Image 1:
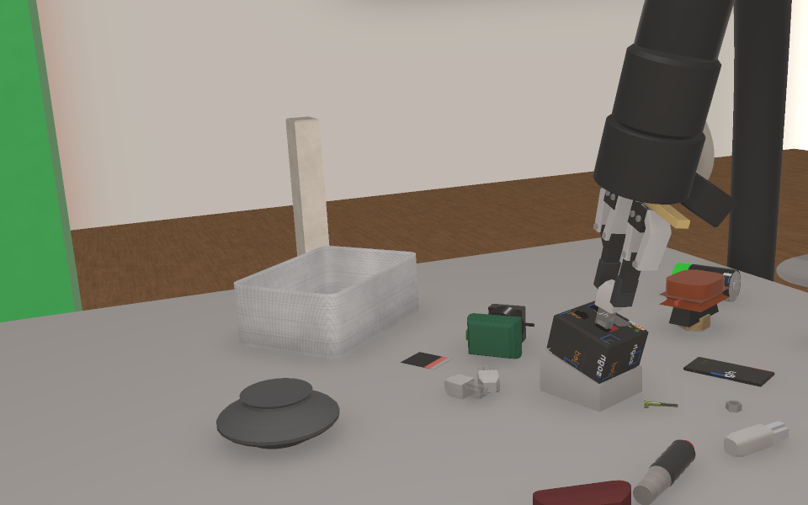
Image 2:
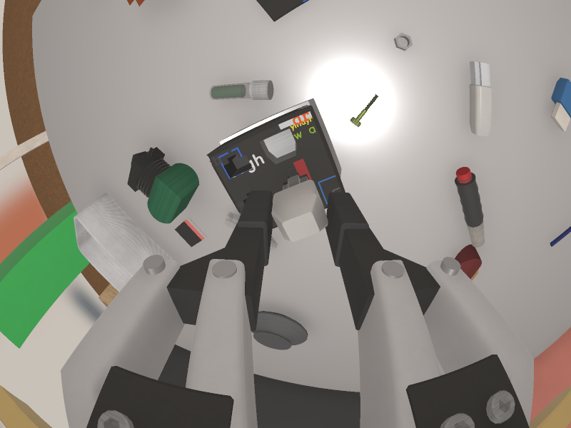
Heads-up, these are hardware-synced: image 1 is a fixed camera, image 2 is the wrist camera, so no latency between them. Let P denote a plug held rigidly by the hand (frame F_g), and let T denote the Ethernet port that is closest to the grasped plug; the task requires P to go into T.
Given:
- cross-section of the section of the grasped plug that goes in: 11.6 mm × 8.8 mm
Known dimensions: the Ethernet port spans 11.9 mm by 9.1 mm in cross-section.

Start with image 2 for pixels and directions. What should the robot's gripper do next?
It's lined up and straight, so slide it straight in.
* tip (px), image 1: (603, 324)
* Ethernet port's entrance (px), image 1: (603, 327)
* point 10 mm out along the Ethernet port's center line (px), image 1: (605, 316)
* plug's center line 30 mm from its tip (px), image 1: (612, 289)
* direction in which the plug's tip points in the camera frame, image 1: [-0.12, 0.90, 0.43]
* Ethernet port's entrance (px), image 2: (297, 185)
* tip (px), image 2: (297, 186)
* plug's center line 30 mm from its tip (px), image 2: (300, 219)
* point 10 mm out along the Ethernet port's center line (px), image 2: (298, 193)
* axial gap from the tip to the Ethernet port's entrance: 2.4 mm
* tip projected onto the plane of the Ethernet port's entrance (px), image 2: (297, 185)
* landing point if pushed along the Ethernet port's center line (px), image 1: (602, 327)
